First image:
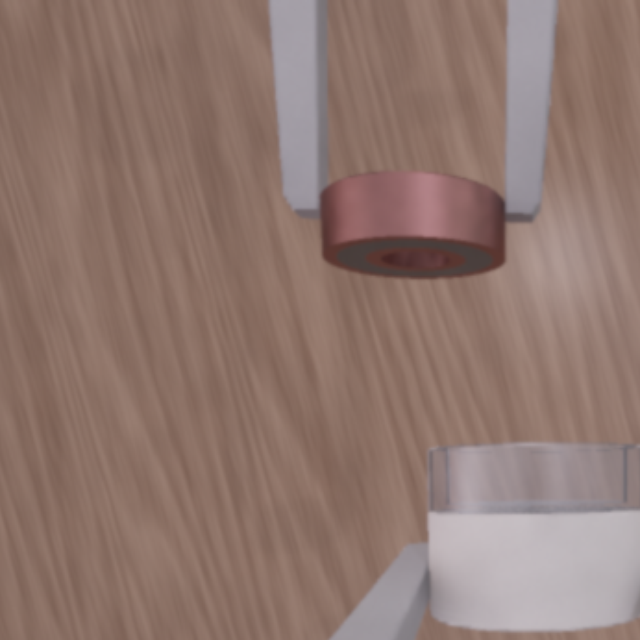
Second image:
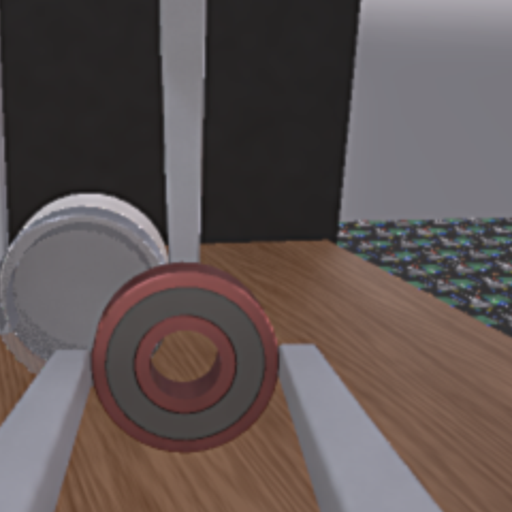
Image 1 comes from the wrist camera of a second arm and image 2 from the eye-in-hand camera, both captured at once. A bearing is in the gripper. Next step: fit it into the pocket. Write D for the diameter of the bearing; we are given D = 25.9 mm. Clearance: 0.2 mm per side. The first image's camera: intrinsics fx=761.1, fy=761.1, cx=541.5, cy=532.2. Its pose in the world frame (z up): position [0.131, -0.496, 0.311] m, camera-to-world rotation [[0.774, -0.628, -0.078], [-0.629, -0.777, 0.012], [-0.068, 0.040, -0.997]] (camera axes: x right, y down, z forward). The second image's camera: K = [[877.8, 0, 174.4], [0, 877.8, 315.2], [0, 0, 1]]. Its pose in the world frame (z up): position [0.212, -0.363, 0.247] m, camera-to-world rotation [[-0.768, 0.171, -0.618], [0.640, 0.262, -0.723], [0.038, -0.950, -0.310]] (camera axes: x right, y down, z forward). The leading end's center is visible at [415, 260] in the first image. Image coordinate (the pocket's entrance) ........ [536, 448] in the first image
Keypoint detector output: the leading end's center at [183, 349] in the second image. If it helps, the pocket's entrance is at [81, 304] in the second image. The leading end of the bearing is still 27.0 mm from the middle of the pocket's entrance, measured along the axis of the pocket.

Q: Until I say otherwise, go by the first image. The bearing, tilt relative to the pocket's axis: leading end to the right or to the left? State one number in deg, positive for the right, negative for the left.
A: 0

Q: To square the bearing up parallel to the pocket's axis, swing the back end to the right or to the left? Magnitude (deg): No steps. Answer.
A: 0 degrees

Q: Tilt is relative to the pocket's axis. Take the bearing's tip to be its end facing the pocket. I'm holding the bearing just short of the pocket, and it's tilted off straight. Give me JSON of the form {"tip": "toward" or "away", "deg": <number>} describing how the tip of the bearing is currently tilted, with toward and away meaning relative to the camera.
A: {"tip": "away", "deg": 3}

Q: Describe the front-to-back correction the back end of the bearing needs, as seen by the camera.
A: Leaning away from the camera
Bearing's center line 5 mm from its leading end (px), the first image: [414, 223]
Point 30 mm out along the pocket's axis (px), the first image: [533, 237]
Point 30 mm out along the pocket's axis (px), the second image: [65, 362]
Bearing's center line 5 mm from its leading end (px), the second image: [184, 359]
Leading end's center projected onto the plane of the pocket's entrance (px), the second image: [178, 299]
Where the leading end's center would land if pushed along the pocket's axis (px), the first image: [420, 449]
